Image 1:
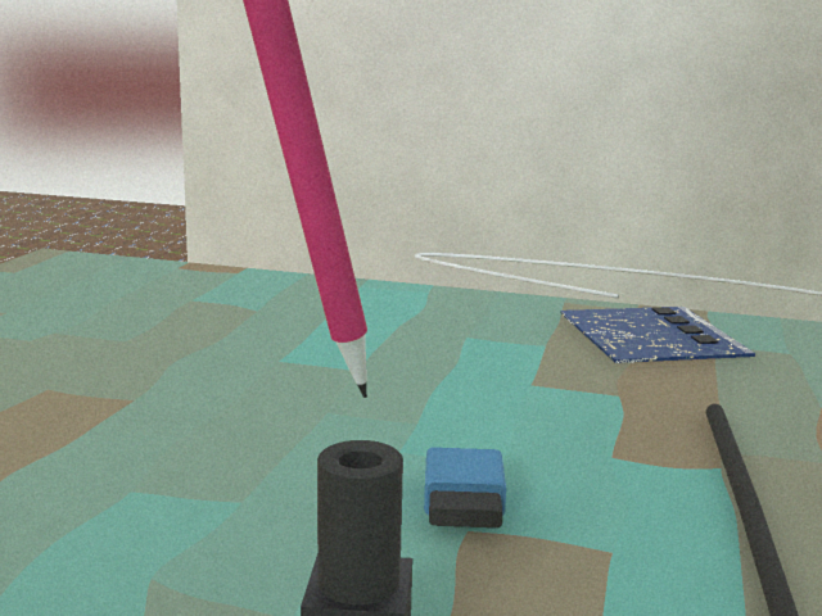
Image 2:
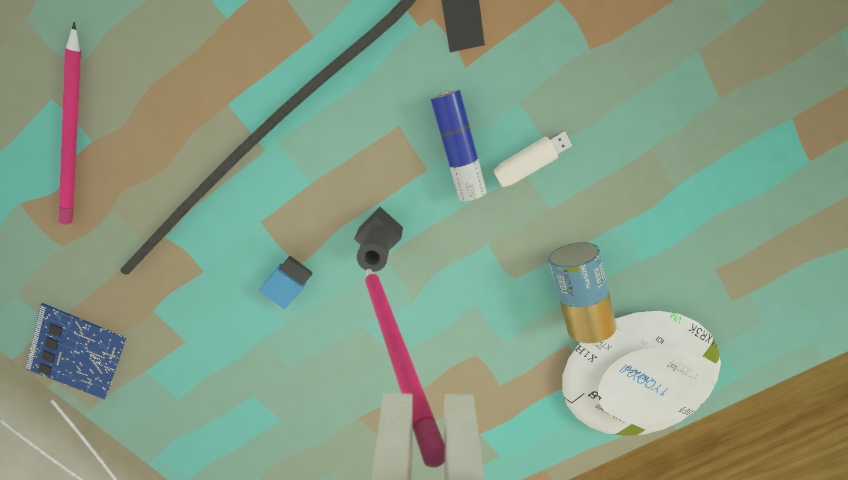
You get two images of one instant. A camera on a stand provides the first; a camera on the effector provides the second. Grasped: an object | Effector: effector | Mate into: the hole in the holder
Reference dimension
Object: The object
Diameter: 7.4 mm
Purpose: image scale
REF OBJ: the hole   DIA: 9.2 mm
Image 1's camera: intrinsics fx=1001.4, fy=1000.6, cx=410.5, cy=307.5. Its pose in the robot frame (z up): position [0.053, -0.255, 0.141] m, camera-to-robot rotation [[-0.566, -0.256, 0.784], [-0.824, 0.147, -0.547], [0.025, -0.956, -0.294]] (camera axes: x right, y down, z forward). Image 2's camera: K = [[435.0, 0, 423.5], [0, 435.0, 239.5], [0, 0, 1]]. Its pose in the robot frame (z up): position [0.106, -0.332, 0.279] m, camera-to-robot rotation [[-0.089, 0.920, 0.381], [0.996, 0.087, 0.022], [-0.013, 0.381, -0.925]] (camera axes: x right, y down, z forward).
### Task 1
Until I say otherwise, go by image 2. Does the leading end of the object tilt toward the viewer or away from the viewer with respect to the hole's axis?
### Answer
away

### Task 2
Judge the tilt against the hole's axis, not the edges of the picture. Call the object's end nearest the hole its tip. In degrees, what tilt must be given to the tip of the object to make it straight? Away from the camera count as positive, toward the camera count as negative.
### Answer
-5.3°

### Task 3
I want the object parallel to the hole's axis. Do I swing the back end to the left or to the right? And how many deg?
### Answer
left, 15.3°

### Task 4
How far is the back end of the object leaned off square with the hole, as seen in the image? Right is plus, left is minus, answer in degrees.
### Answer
15.3°

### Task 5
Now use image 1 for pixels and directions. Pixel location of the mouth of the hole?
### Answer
[360, 457]

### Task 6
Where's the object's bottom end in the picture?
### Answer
[365, 397]

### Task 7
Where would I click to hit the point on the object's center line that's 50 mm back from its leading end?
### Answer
[307, 168]

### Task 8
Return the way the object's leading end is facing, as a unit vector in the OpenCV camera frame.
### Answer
[0.19, 0.87, 0.46]

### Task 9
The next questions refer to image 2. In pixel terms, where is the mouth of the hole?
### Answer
[371, 258]

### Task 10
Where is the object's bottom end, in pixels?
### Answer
[367, 267]

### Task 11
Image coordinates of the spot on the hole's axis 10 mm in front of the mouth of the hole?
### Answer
[369, 265]

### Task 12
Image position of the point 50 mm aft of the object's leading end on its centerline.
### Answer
[384, 314]

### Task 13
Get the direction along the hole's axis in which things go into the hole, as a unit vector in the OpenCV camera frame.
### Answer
[0.01, -0.38, 0.92]

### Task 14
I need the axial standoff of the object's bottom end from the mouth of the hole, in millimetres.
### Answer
13.5 mm

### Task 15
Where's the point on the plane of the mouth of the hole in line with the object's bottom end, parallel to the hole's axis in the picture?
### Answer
[370, 257]

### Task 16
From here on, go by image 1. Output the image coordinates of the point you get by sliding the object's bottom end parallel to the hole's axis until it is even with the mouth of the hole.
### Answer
[364, 457]

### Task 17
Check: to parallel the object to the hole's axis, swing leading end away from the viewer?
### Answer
no

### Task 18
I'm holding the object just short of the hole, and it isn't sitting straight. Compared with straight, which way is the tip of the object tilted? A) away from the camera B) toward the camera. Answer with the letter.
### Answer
A
